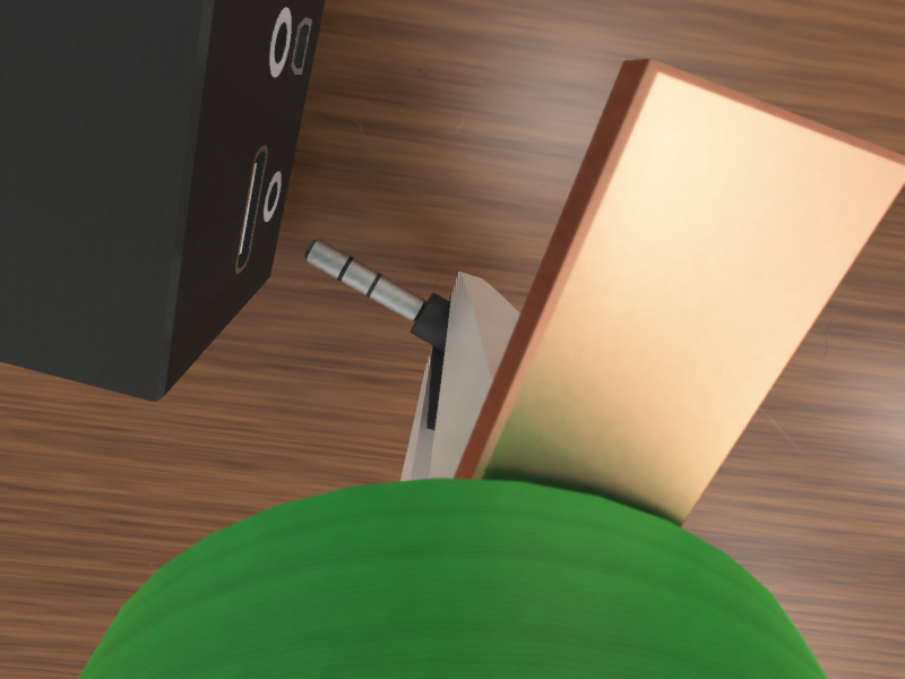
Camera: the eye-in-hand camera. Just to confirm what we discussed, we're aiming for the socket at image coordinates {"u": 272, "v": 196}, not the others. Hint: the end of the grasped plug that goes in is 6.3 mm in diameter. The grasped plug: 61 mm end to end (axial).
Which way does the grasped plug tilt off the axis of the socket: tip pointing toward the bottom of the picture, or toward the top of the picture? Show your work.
Tip at x=309, y=248
30 mm back along its center line: x=421, y=312
If it were straight, that would be at x=433, y=285
The difference has a component of 28.5 px toward the bottom of the picture
At about 4.18 px/mm, that's 28.5 / 4.18 = 6.8 mm
Its back end leans asin(6.8 / 30) = 13° that way, so its tip points toward the top of the picture
Answer: up
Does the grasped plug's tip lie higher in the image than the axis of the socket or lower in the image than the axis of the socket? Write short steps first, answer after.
Tip at x=309, y=248, socket at x=272, y=196
Gap along the axis ≈ 10.3 mm
Pushed straight in, it lands at x=265, y=234
Its miss has a component of 38.2 px toward the bottom of the picture
Scale that way ≈ 4.45 px/mm
Offset = 38.2 / 4.45 = 8.6 mm
Answer: lower
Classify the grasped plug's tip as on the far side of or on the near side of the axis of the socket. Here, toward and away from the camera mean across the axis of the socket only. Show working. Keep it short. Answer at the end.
Tip at x=309, y=248, socket at x=272, y=196
Gap along the axis ≈ 10.3 mm
Pushed straight in, it lands at x=265, y=234
Its miss has a component of 3.0 px to the far side
Scale that way ≈ 1.04 px/mm
Offset = 3.0 / 1.04 = 2.9 mm
Answer: far side
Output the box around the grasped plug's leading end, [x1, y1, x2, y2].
[304, 239, 314, 256]
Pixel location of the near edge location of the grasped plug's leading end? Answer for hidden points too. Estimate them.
x=308, y=247
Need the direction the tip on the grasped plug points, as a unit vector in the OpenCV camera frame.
[-0.86, -0.49, -0.14]
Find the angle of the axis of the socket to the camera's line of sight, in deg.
77°
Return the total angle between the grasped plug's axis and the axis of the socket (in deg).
13°
